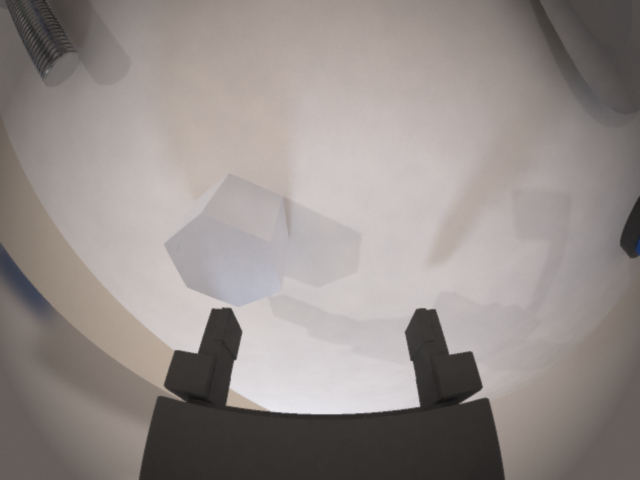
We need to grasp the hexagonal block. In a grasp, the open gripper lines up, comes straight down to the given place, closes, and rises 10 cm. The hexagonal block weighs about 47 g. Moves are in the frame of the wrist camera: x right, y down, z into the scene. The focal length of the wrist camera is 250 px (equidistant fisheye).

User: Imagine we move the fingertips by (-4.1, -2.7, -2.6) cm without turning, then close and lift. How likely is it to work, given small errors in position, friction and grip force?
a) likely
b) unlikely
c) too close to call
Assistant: a

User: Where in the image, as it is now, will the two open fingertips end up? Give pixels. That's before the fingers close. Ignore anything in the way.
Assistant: (147, 275) and (342, 283)

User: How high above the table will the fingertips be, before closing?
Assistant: 2.6 cm
